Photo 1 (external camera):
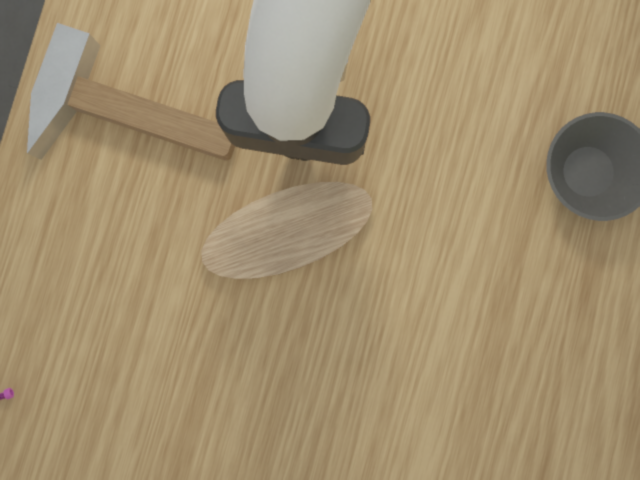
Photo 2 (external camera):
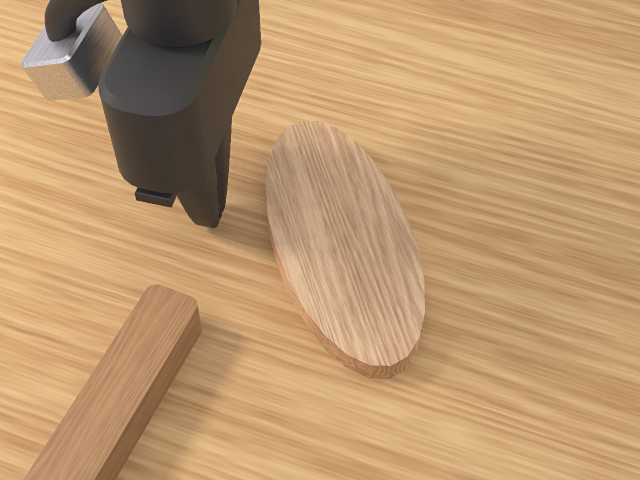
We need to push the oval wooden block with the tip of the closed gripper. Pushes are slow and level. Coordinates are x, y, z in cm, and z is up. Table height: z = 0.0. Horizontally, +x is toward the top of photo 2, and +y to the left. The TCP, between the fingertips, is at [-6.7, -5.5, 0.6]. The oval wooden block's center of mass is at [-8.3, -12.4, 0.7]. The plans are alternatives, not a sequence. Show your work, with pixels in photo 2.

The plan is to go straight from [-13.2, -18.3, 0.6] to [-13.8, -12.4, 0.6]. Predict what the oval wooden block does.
Center of mass: [341, 239]
Path: [461, 320] to [343, 330]
Looking along the push, its line passes 5.4 cm left of the center of mass.
Pushing on the left turns it clockwise.
Answer: It slides, and turns clockwise by about 25° (seen from above).

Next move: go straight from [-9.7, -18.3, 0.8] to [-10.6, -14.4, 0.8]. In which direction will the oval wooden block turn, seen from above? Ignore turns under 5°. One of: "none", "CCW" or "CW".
Center of mass: [341, 239]
Path: [456, 258] to [380, 273]
Looking along the push, its line passes 2.7 cm left of the center of mass.
Pushing on the left turns it clockwise.
Answer: CW
